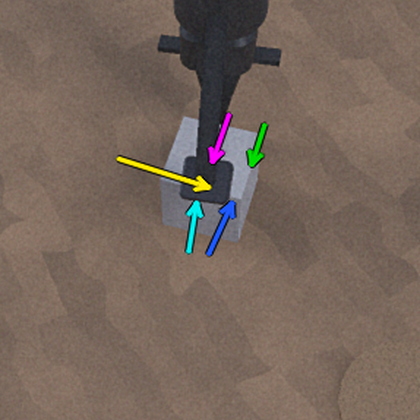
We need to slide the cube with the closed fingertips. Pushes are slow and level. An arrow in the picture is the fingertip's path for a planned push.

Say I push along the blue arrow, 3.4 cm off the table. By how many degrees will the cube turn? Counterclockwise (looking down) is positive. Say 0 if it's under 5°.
16
